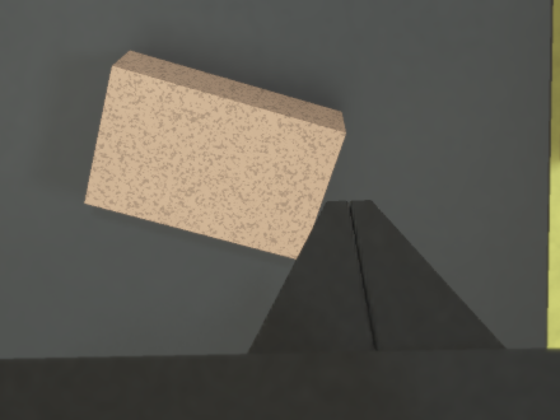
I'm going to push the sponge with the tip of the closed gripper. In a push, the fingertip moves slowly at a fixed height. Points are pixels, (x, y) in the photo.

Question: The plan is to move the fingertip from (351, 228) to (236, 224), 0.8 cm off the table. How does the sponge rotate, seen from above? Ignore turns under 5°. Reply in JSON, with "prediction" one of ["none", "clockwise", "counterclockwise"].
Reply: {"prediction": "clockwise"}
